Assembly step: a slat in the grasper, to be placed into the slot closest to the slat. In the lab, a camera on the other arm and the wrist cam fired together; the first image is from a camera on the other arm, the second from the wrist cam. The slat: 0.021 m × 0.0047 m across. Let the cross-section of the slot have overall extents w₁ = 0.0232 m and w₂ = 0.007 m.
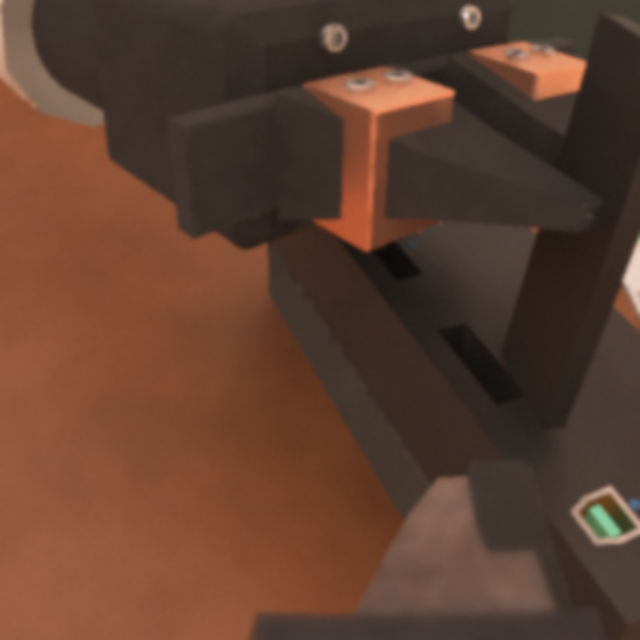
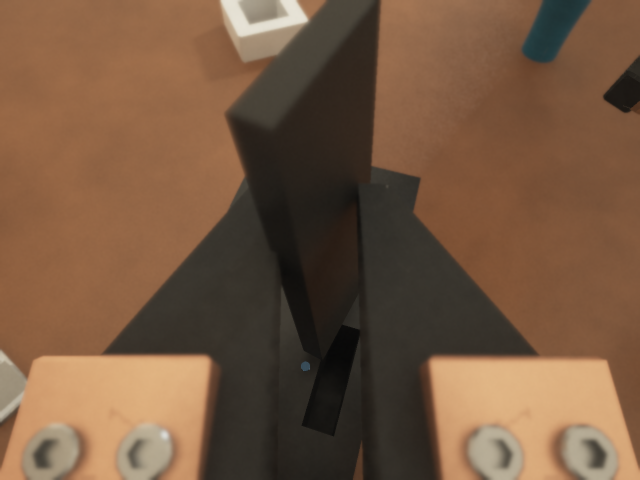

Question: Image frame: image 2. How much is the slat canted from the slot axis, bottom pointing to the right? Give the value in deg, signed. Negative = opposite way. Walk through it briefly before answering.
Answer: Bottom at [335, 315]
50 mm back along its center line: [321, 170]
If it were straight, that would be at [355, 176]
The difference has a component of 34.7 px to the left
At about 7.94 px/mm, that's 34.7 / 7.94 = 4.4 mm
Its rear end leans asin(4.4 / 50) = 5° that way, so its bottom points to the right
Answer: +5
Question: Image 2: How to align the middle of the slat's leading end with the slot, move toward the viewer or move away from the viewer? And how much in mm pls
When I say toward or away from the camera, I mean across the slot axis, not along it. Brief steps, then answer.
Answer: Image 2: bottom at [335, 315], slot at [333, 375]
Image 1: bottom at [530, 389], slot at [480, 361]
Let g be the gap along the axis, d the offset away from image 2's camera, and s the offset to the right in image 2
s ≈ -1.7 mm
In image 2 it looks 12.8 mm out along the axis: 0.22 g + 0.98 d + 0.04 s = 12.8
In image 1 it looks -3.2 mm out along the axis: 0.76 g - 0.46 d - 0.45 s = -3.2
Solving: g = 2.4 mm, d = 12.6 mm
Answer: 12.6 mm toward
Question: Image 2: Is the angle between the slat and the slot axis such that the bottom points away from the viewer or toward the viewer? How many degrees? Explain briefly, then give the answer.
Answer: If it were straight, the slat would be seen about 20° from end-on
It's seen about 21° from end-on
Its rear end leans 21 - 20 = 1° away from the viewer, so its bottom points toward the viewer
Answer: 1° toward
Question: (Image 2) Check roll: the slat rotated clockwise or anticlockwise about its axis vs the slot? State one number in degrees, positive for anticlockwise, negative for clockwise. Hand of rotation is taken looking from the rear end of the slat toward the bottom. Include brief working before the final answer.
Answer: Across its bottom, its midline runs from [326, 310] to [344, 319]
Matched to the slot, that would run from [325, 312] to [345, 317]
So it's rolled about 12° clockwise
Answer: -12
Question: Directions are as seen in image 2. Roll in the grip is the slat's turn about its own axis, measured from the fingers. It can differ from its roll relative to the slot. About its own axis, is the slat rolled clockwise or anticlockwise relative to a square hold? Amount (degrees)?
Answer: 29° clockwise
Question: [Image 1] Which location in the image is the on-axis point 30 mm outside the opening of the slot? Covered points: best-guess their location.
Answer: [507, 230]
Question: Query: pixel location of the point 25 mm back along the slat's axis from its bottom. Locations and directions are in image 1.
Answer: [570, 277]
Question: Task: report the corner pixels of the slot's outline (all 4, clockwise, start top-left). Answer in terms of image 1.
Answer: [436, 330], [466, 322], [527, 395], [496, 405]
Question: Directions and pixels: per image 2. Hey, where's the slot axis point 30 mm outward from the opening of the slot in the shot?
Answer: [341, 332]
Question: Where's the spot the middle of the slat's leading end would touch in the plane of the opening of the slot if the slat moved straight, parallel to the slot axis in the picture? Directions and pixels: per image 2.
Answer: [335, 318]
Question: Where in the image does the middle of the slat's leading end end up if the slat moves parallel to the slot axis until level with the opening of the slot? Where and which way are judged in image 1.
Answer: [528, 399]
